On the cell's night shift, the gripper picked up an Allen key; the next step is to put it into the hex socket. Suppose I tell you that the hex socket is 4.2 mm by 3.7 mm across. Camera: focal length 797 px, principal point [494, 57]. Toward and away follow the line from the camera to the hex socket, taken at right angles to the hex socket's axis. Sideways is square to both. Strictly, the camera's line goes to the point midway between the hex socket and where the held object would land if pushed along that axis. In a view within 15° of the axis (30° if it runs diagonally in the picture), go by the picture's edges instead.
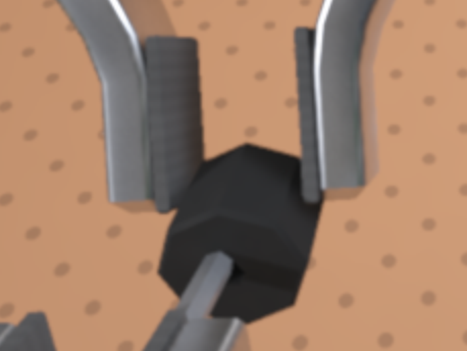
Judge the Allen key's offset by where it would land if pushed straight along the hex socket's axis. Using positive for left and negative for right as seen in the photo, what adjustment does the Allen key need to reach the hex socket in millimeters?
-1.7 mm
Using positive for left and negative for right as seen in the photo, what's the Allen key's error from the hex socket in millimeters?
+1.7 mm
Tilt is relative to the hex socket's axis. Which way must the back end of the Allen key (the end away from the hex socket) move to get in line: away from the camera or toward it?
Away from the camera
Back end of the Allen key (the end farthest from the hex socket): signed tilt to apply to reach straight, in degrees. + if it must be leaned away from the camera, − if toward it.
4°
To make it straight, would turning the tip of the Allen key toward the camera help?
Yes
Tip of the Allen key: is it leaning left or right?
Right.
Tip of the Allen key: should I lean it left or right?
Left.
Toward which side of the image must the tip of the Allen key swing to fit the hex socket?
Left
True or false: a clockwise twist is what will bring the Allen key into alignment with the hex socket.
True
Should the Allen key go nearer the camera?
No
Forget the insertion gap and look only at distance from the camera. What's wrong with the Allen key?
Too close to the camera.
